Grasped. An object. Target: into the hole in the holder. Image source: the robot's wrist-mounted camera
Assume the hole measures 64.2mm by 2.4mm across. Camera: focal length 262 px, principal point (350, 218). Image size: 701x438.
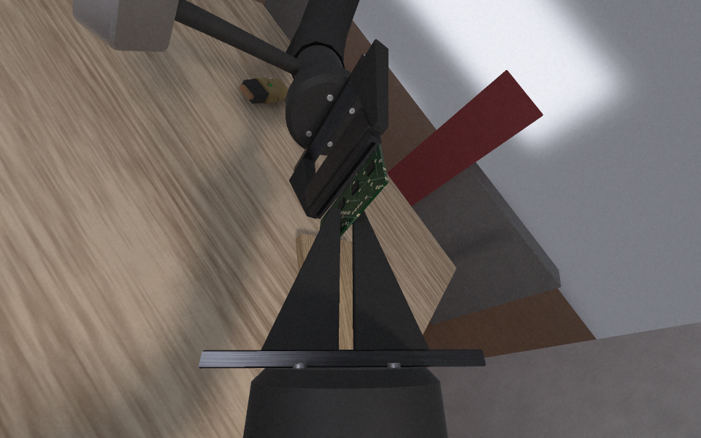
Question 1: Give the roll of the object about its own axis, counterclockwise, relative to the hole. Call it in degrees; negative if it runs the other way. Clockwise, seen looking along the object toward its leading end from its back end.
+1
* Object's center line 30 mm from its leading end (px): (347, 220)
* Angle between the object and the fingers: 20 degrees
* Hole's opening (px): (342, 183)
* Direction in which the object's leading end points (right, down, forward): [-0.01, -0.67, 0.74]

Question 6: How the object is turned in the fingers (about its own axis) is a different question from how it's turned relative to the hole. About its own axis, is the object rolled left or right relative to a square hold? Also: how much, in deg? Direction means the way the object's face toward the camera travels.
Right, 29 degrees
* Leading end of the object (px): (347, 186)

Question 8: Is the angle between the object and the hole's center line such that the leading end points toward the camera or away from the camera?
Away

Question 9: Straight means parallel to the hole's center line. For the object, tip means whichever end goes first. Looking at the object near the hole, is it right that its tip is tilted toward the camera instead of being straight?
No
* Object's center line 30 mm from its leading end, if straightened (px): (356, 224)

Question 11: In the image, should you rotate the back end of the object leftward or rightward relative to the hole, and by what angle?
Rightward, 8°

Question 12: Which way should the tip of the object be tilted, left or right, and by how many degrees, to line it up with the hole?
Left, 8 degrees
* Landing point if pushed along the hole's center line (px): (345, 179)
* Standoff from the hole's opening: 6.9 mm

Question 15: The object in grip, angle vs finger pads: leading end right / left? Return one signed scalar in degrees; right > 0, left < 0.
+1
